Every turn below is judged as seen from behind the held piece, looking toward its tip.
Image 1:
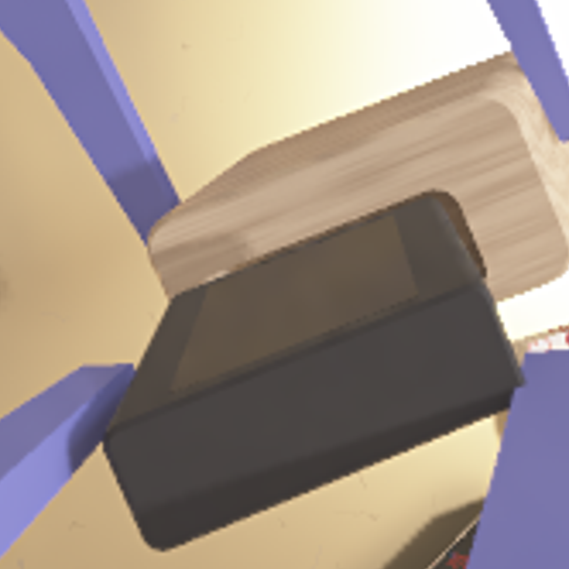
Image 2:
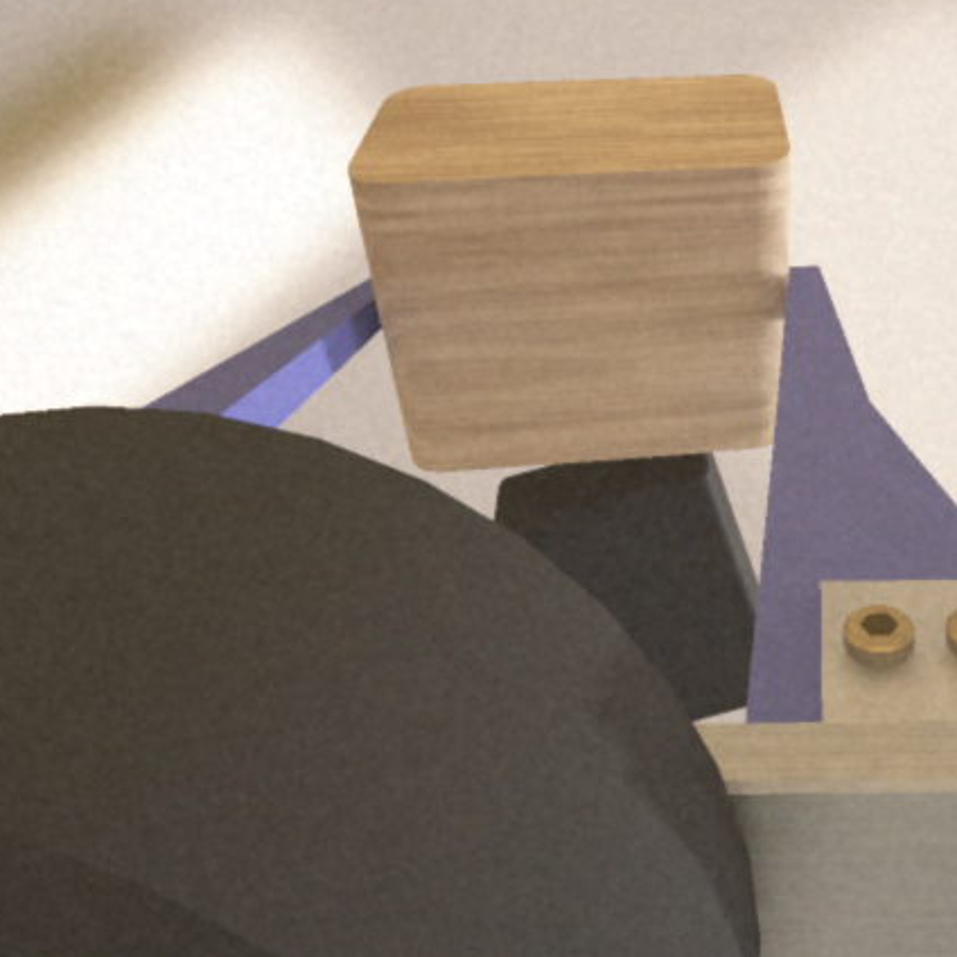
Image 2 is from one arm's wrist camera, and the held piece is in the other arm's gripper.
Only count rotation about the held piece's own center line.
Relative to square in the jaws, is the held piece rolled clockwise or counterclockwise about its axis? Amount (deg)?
Counterclockwise, 18°
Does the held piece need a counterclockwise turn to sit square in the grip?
No
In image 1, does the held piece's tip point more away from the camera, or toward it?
Away
